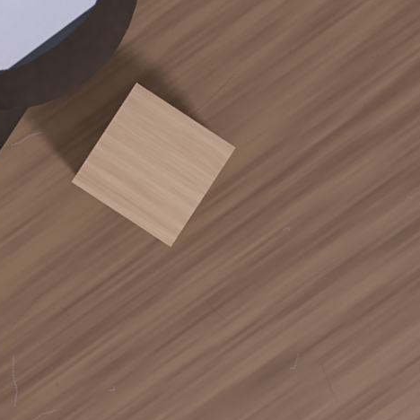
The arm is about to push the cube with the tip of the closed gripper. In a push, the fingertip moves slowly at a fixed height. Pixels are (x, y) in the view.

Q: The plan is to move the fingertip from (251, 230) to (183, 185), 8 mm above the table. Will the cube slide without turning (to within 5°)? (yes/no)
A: yes
